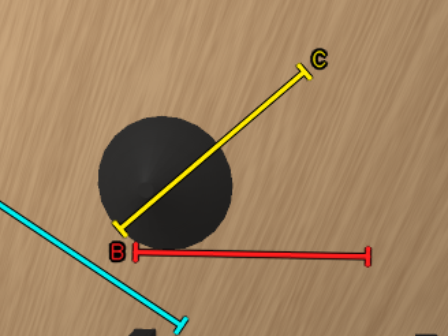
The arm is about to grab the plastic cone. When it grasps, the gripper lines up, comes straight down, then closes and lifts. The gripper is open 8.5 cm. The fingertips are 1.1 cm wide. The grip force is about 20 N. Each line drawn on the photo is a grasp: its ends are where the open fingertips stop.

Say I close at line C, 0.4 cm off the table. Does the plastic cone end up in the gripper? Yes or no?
No
